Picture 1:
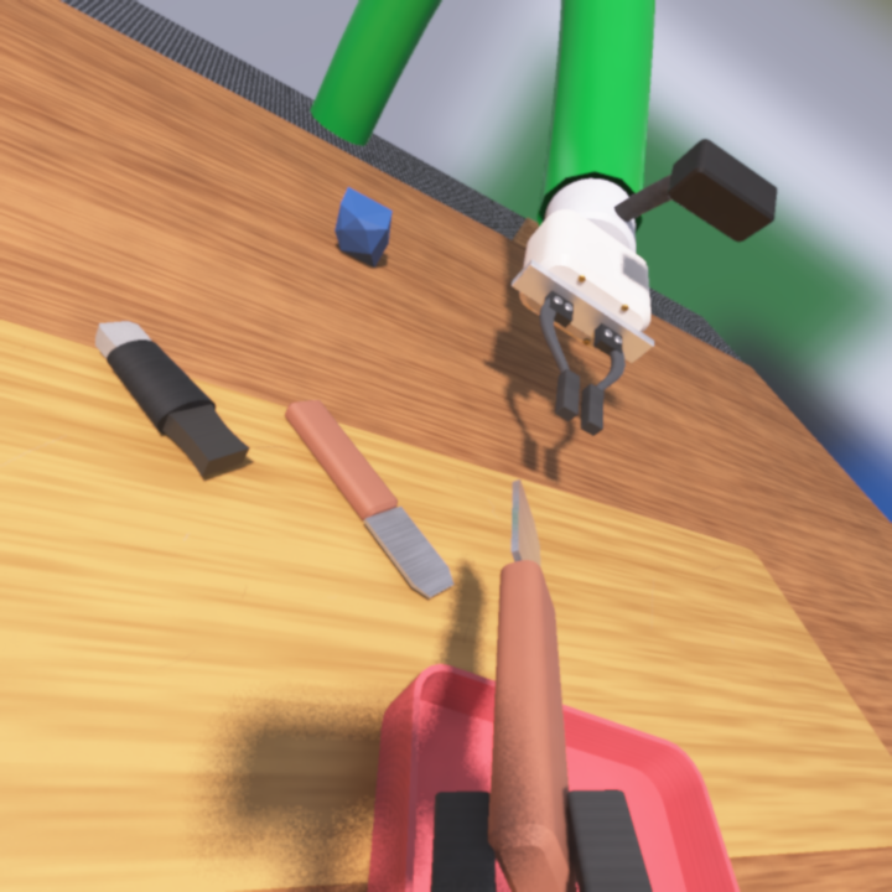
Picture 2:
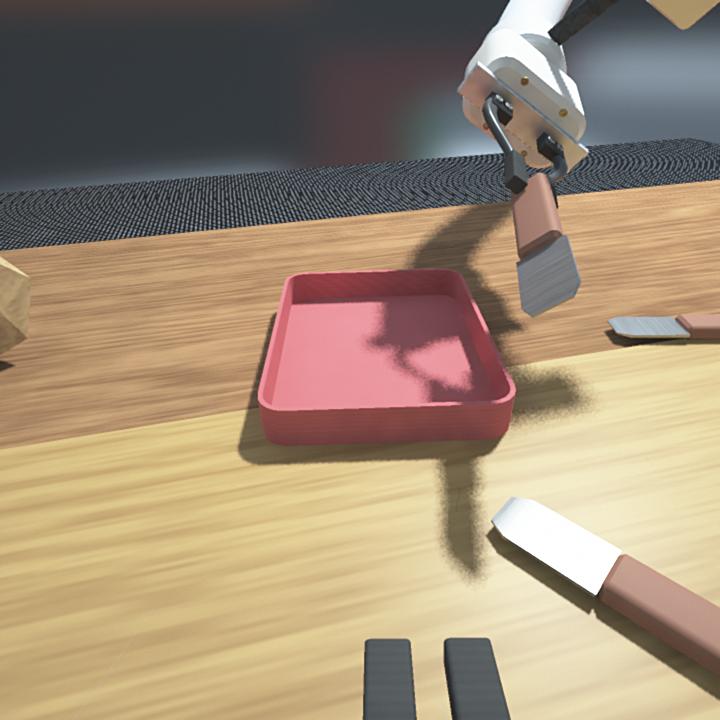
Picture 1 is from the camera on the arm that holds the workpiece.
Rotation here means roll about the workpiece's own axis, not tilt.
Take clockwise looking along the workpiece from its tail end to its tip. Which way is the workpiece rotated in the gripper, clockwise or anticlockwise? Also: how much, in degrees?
16° anticlockwise

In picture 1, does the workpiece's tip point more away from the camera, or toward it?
Away

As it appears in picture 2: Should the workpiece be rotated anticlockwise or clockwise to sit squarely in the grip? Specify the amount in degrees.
16° anticlockwise

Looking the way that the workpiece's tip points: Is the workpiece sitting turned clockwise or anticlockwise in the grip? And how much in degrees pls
16° anticlockwise

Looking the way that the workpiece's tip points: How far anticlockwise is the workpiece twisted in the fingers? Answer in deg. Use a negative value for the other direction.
16

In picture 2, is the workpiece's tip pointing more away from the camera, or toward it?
Toward
